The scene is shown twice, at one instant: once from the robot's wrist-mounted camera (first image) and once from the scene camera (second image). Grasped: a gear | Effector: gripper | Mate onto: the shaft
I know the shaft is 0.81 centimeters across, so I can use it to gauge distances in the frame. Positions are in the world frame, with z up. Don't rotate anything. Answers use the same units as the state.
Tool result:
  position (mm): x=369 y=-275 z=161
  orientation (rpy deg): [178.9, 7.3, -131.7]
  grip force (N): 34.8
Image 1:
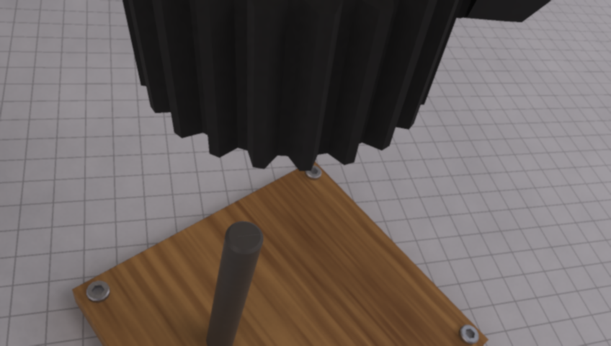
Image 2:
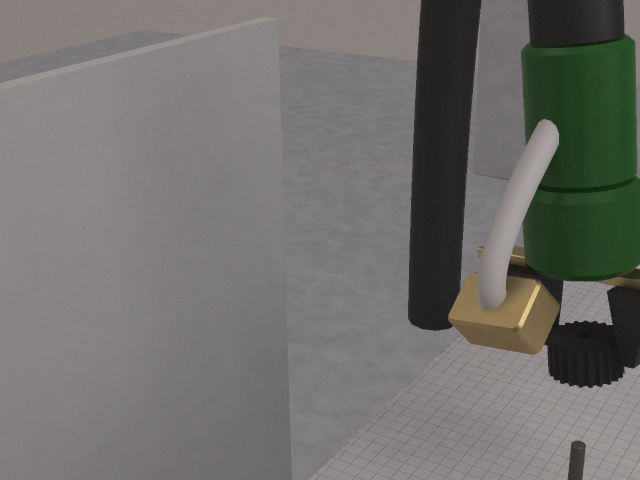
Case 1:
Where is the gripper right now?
x=369 y=-275 z=161
